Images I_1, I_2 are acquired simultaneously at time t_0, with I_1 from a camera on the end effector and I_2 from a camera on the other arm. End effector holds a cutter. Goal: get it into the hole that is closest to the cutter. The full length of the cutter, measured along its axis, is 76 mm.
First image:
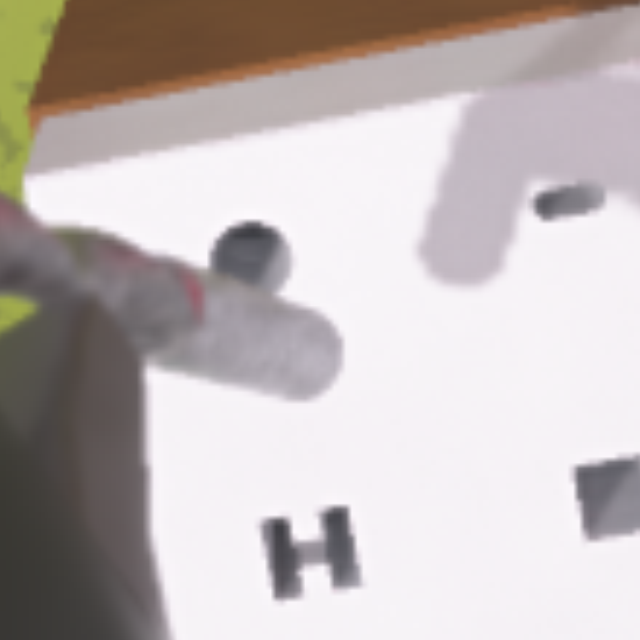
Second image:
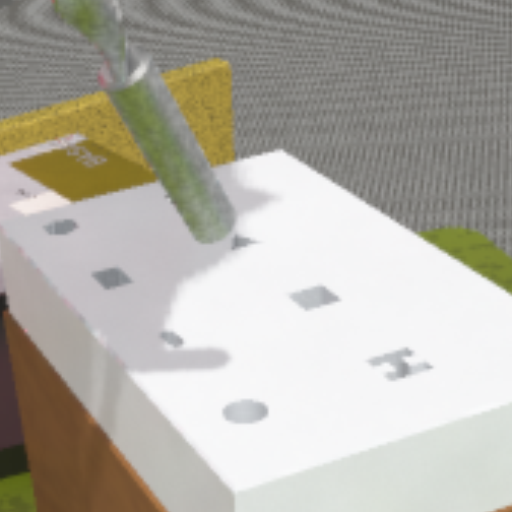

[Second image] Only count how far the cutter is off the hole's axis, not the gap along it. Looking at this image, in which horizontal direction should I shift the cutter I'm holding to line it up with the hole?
To the right.
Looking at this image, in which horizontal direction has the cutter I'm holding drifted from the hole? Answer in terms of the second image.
To the left.
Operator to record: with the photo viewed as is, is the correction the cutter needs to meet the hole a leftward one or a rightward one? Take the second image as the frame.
Rightward
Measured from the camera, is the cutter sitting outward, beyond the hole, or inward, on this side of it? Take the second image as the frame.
Outward
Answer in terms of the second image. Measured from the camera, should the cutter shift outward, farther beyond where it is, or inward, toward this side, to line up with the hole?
Inward
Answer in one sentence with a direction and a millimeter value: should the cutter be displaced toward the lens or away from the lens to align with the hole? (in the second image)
It should be displaced 2.9 mm toward the lens.
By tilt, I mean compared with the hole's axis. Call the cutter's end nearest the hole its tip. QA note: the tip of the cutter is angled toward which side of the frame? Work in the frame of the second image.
Right
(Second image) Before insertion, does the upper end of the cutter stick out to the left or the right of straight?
left
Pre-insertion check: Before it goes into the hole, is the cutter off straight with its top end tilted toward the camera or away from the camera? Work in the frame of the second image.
Its top end is tilted 25.7° toward the camera.
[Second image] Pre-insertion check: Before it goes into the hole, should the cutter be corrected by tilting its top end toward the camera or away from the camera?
Its top end should be tilted 25.7° away from the camera.
